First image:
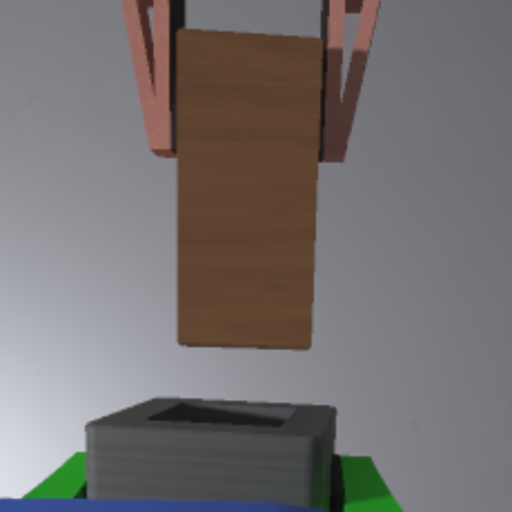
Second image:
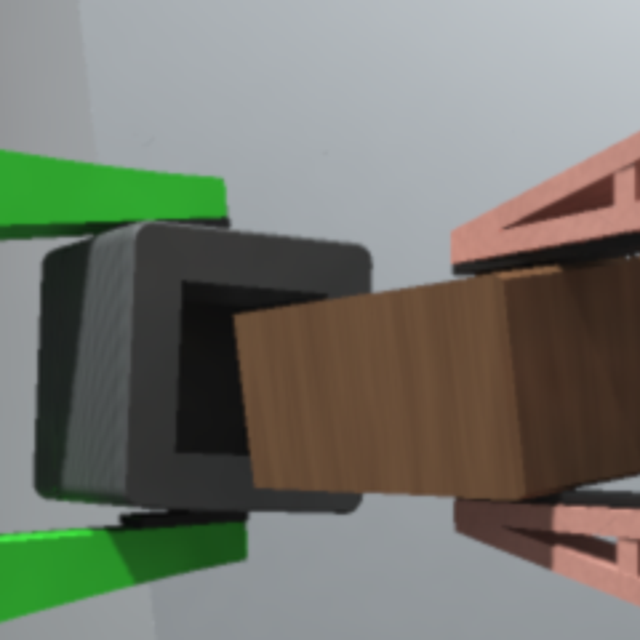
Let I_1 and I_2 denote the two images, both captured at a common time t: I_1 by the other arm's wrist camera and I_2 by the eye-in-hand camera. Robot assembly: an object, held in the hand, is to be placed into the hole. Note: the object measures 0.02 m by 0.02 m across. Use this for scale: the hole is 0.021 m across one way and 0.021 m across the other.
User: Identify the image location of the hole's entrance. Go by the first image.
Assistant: [225, 413]
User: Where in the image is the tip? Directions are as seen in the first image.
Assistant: [245, 346]
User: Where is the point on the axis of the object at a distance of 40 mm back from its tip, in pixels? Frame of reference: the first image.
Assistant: [250, 81]
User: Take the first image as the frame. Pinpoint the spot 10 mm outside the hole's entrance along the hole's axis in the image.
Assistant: [226, 352]
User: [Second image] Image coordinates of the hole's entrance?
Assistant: [252, 371]
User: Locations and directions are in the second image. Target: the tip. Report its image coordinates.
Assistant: [314, 390]
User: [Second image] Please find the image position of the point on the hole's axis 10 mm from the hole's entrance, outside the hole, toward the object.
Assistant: [298, 367]
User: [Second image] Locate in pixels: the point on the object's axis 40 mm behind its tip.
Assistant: [569, 375]
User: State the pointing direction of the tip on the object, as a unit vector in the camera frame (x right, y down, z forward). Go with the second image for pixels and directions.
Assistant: [-0.37, -0.02, 0.93]
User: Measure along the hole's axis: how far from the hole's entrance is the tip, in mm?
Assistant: 11.1 mm
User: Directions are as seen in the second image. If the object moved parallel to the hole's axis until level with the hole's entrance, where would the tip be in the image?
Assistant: [263, 393]
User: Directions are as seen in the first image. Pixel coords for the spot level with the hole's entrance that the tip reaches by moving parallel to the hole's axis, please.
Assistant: [243, 413]
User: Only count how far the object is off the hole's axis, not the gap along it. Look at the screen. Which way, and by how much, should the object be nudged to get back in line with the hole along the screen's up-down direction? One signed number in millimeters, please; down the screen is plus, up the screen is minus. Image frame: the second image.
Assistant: -2.8 mm
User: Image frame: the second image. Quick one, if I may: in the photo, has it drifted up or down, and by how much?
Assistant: Down, 2.8 mm
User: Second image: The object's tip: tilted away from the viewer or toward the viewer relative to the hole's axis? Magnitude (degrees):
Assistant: toward, 0.6°
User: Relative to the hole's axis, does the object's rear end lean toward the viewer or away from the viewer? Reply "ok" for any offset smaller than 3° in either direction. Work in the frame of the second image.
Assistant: ok
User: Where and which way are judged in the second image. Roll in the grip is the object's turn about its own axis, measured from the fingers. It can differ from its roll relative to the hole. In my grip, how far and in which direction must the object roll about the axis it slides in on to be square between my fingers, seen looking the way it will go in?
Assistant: 6.7° clockwise
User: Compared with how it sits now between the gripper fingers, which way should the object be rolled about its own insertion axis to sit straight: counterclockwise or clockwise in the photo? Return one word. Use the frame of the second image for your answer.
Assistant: clockwise
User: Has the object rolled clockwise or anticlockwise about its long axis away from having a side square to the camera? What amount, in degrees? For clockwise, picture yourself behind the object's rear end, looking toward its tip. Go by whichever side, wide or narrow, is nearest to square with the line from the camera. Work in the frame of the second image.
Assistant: anticlockwise, 4.4°
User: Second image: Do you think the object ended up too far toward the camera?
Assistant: No
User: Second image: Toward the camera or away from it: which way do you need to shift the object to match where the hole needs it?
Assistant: Toward
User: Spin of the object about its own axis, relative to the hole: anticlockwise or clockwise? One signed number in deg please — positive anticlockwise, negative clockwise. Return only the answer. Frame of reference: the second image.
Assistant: 10.5
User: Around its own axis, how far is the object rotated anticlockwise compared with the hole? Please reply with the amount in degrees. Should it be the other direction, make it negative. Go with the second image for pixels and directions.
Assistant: 10.5
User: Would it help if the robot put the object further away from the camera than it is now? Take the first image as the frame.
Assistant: No
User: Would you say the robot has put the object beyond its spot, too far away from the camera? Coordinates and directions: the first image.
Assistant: Yes
